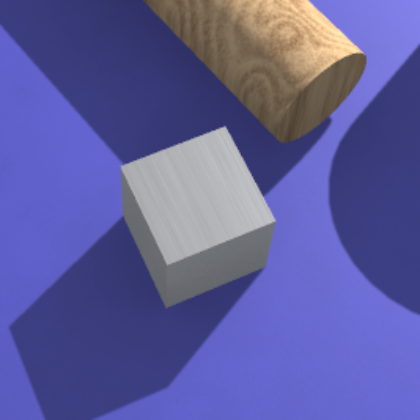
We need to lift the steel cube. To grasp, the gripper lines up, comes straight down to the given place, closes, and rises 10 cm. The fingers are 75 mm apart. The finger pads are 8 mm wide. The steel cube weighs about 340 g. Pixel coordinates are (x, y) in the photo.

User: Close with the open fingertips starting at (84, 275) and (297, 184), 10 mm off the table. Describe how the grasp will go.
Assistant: It's held firmly, and lifts cleanly.
